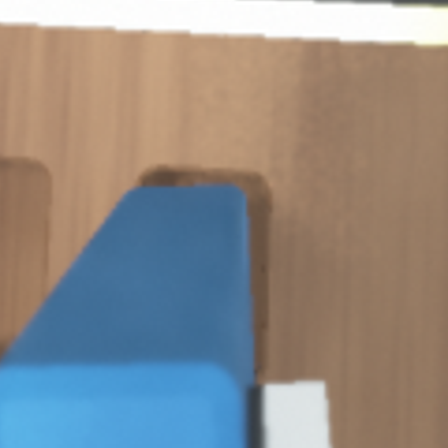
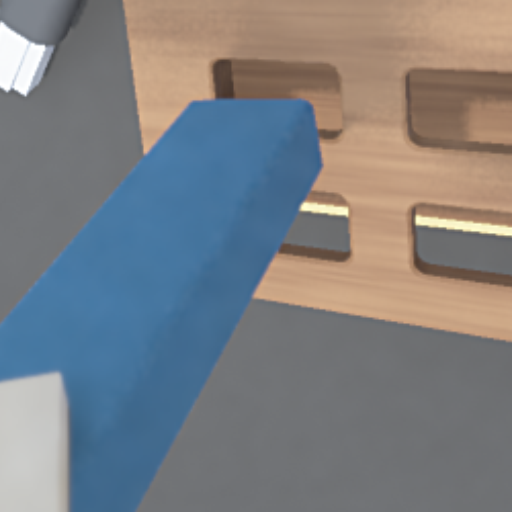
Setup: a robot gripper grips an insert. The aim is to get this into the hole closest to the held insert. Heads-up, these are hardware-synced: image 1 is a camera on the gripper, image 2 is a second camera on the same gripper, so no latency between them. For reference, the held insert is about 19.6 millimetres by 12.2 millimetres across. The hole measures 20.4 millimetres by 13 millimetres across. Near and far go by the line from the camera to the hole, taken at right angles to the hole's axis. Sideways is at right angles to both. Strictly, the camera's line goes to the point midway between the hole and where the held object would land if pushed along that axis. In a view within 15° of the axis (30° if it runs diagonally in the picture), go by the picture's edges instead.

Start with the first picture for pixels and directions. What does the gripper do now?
Roll the insert 5 degrees clockwise, as seen from its back end. Shift the insert 0.8 mm right. Then push it straight in.
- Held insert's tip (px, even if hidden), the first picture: x=187, y=290
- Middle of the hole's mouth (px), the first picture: x=199, y=276
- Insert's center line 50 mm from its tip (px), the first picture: x=161, y=397
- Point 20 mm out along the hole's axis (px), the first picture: x=192, y=306
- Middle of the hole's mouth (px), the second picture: x=274, y=100
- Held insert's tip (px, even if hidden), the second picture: x=256, y=132
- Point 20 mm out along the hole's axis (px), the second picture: x=234, y=157
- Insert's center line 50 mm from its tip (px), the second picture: x=123, y=323
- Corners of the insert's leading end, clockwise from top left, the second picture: x=197, y=103, x=307, y=102, x=317, y=162, x=208, y=160
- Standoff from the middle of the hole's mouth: 10.1 mm
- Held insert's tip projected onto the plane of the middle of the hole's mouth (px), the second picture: x=275, y=104
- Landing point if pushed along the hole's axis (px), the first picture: x=191, y=275
